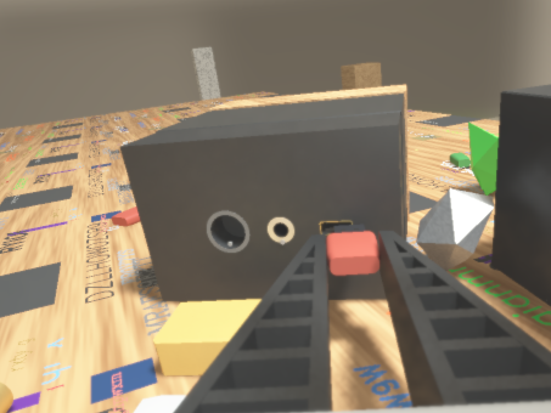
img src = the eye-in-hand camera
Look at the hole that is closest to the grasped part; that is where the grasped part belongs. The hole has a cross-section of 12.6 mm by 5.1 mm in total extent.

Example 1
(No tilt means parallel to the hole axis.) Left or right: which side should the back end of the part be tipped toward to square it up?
Left
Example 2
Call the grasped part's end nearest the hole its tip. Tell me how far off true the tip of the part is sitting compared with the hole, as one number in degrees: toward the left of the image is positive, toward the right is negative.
9°
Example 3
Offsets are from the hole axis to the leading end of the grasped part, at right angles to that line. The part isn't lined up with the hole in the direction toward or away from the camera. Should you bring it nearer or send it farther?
Farther
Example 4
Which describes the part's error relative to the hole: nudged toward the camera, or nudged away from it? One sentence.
It's nudged toward the camera.
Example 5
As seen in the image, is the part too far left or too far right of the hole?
Too far right
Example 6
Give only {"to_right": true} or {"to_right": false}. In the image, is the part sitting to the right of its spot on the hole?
{"to_right": true}
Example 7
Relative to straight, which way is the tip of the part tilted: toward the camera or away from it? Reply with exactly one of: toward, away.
away
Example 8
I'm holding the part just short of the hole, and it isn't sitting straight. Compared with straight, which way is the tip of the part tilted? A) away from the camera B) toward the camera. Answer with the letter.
A
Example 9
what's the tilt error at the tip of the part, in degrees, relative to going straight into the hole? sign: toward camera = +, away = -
-4°
